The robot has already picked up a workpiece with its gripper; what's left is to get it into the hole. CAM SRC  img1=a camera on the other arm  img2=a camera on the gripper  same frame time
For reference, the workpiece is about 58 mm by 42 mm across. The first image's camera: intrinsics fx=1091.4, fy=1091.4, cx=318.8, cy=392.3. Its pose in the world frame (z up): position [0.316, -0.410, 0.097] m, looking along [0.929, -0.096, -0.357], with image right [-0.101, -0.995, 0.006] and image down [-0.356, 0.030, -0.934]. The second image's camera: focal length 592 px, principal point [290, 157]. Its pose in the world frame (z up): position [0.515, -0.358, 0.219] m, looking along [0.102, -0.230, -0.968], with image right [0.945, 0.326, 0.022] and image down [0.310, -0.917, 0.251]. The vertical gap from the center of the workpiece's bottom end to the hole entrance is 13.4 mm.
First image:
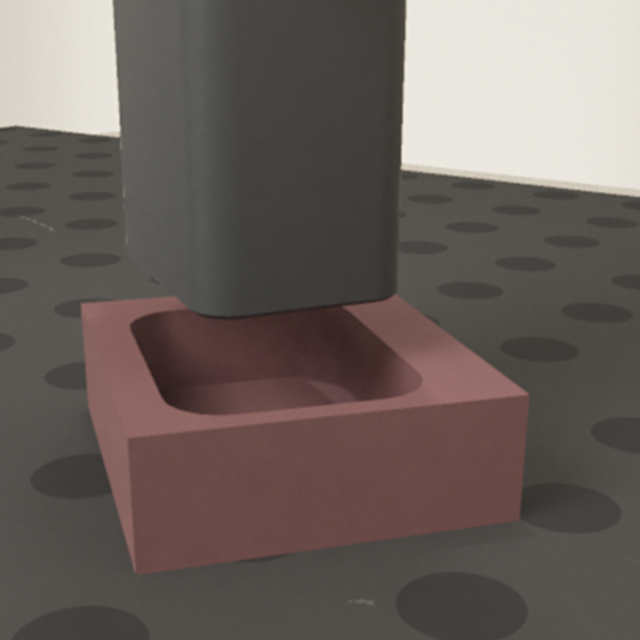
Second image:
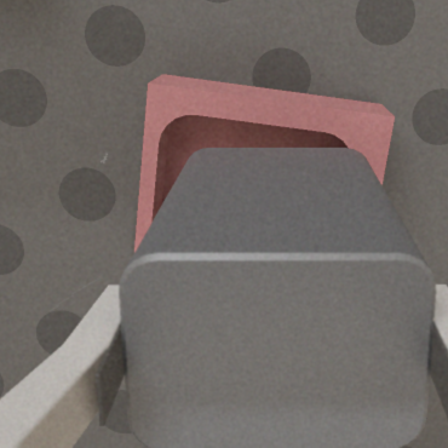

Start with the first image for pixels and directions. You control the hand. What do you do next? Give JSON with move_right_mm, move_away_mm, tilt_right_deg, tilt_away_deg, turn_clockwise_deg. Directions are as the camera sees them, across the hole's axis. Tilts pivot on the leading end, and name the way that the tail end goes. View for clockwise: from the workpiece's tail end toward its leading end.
{"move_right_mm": 2.2, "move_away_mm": -8.8, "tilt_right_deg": 0, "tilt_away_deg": 0, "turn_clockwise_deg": 8}
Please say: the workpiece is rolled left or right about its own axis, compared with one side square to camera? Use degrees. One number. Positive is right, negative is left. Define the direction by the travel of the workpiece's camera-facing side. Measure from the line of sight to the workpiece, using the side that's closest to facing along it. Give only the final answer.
21.0
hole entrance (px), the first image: [266, 349]
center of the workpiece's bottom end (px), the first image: [254, 274]
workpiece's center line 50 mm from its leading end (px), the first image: [250, 19]
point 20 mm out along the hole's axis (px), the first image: [265, 253]
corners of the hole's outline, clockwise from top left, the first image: [123, 314], [334, 297], [442, 393], [172, 421]
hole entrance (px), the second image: [251, 194]
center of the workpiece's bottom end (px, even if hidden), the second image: [277, 210]
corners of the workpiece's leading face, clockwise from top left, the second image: [187, 149], [367, 150], [362, 268], [192, 268]
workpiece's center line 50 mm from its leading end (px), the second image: [278, 281]
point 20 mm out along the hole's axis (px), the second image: [248, 214]
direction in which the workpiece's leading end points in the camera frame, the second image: [-0.02, -0.25, 0.97]
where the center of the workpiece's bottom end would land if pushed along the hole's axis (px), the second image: [277, 197]
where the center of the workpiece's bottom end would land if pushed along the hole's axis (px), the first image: [255, 336]
